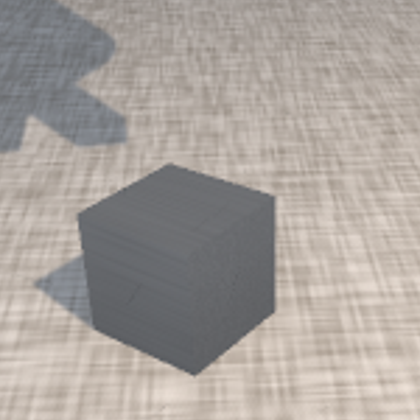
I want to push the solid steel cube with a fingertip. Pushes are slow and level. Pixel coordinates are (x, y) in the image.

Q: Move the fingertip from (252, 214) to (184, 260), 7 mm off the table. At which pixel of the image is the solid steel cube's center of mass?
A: (181, 265)

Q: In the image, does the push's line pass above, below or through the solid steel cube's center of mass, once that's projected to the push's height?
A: Above it

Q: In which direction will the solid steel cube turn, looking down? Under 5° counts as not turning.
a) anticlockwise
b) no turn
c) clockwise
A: a
